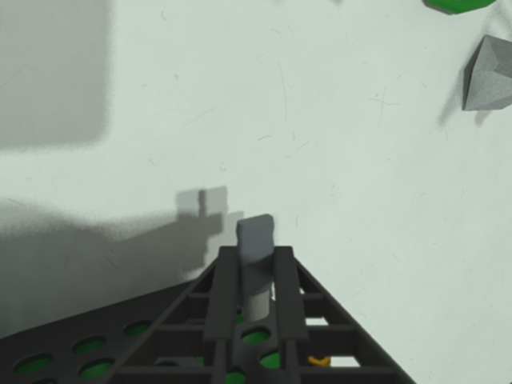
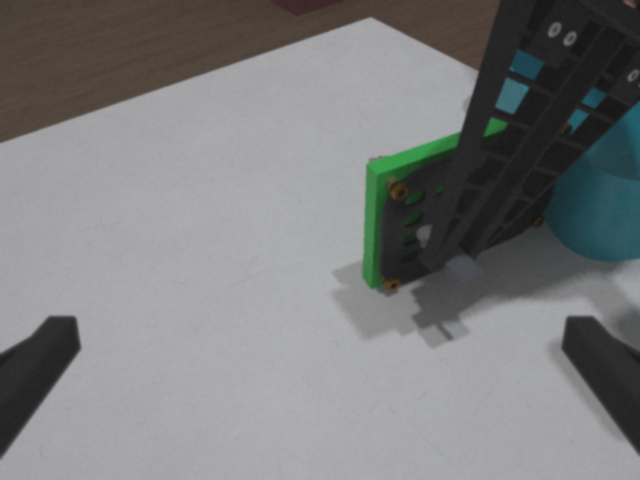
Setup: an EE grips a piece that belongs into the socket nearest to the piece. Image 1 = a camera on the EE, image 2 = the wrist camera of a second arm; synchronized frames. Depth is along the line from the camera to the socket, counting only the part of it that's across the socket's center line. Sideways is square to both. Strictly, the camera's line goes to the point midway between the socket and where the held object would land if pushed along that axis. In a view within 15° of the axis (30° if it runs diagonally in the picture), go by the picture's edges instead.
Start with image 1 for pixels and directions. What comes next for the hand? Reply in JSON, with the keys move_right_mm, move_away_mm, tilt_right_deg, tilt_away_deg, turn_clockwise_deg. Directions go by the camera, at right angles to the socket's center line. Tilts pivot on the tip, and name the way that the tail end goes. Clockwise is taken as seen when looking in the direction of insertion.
{"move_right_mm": 0.1, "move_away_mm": -0.2, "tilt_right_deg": 0, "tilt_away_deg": 0, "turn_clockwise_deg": 0}
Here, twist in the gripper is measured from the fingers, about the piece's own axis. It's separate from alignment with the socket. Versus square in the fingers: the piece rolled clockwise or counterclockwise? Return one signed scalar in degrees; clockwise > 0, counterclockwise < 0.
-31
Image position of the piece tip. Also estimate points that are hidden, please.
(255, 314)
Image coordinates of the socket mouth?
(255, 334)
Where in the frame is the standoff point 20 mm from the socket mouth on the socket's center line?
(255, 272)
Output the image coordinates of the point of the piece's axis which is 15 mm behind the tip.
(255, 267)
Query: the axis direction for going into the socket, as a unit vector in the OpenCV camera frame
[0.00, 0.94, 0.34]
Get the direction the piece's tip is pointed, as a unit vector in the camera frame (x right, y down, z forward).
[0.00, 0.94, 0.34]
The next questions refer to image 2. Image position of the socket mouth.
(414, 220)
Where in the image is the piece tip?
(424, 230)
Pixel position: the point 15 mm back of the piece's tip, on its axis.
(449, 255)
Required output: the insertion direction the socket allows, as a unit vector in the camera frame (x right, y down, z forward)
[-0.47, -0.59, 0.65]
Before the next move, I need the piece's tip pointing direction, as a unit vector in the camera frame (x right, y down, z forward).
[-0.47, -0.59, 0.65]
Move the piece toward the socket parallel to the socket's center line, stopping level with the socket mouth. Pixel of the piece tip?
(414, 220)
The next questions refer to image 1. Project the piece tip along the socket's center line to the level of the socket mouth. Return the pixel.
(255, 334)
